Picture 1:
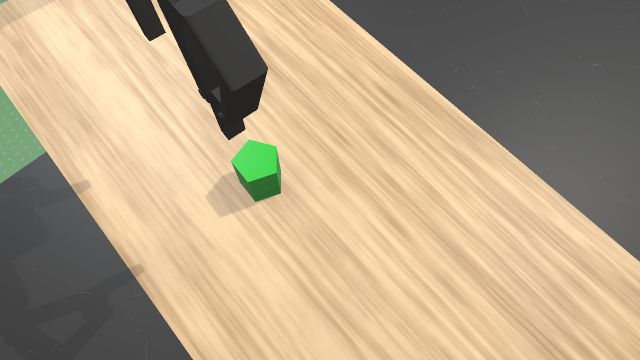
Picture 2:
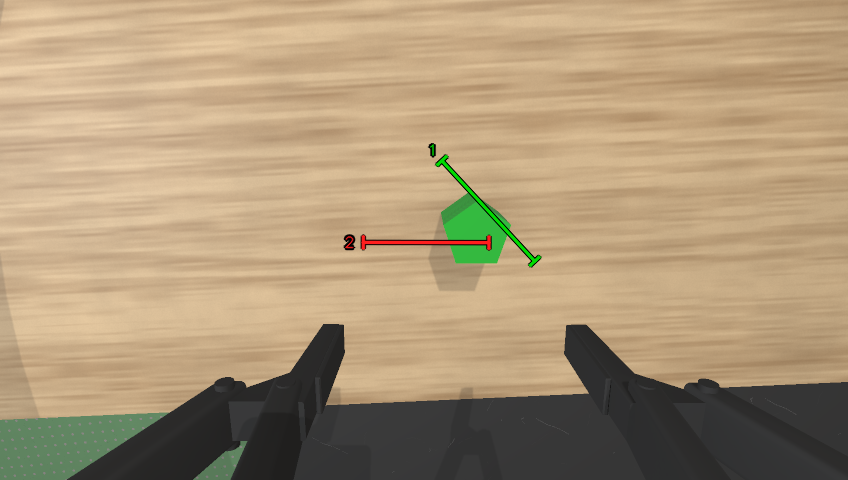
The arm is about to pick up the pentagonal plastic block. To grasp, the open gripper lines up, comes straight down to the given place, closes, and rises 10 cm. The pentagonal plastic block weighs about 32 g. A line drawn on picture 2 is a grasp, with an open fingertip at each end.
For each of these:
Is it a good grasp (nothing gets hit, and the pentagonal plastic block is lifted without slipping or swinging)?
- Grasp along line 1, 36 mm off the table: Yes.
